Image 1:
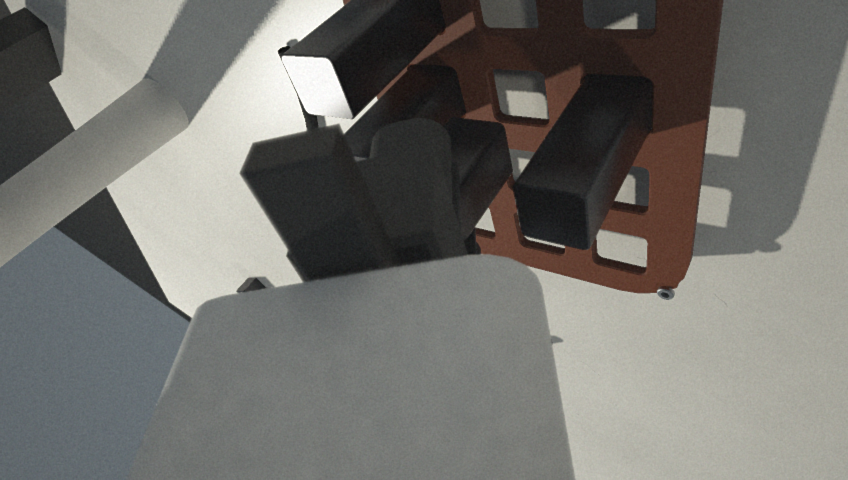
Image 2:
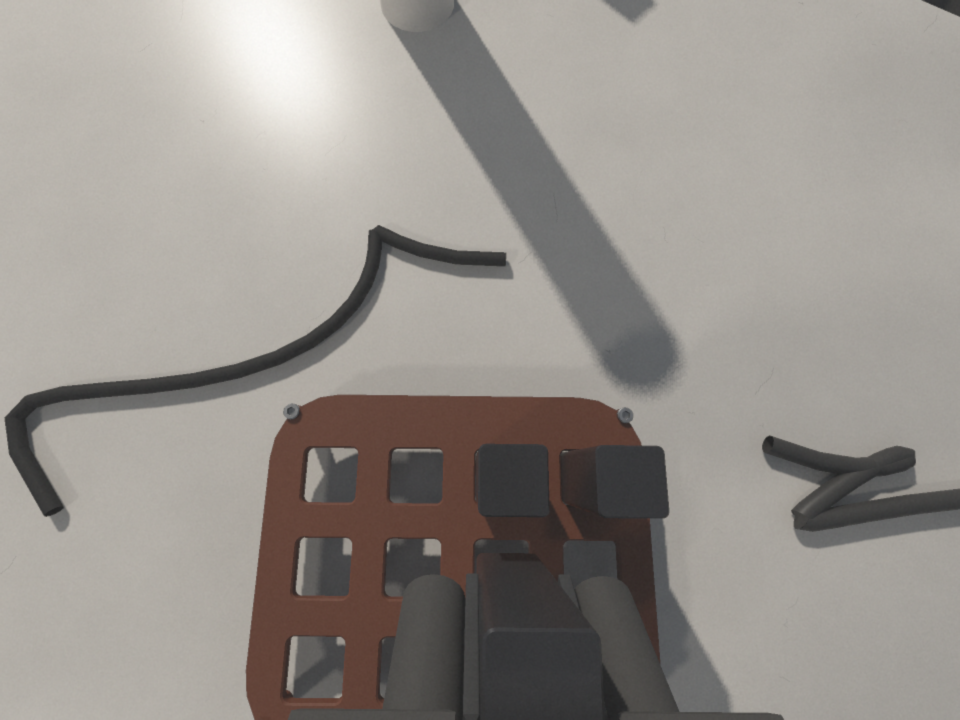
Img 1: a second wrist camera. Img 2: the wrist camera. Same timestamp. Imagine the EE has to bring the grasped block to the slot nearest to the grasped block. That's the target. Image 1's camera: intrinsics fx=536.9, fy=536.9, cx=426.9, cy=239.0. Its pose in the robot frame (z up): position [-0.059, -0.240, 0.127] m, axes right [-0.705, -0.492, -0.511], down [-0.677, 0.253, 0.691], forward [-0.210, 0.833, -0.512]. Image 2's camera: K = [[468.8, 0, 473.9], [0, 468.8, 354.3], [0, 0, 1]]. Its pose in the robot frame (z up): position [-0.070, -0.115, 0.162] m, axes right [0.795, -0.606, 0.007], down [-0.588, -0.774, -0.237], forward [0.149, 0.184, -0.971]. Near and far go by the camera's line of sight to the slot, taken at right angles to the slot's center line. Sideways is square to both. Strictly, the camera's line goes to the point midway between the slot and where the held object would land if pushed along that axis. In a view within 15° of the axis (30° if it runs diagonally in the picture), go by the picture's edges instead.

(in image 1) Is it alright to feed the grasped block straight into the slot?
Yes. It's lined up and straight, so push it straight in.
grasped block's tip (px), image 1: (481, 145)
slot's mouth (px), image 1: (518, 98)
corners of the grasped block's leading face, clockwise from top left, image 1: (447, 115), (504, 121), (514, 174), (461, 165)
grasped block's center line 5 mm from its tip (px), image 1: (471, 157)
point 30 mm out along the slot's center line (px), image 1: (463, 169)
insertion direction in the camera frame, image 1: [0.51, -0.69, 0.51]
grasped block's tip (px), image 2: (507, 586)
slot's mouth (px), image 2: (502, 569)
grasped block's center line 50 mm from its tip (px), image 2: (536, 674)
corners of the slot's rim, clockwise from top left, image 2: (474, 539), (529, 540), (530, 601), (473, 600)
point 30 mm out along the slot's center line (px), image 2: (511, 598)
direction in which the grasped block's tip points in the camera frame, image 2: [-0.01, 0.24, 0.97]
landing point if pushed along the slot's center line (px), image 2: (502, 569)
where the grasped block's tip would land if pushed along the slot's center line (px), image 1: (517, 98)
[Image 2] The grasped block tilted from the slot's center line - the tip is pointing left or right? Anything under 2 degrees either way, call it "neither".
neither
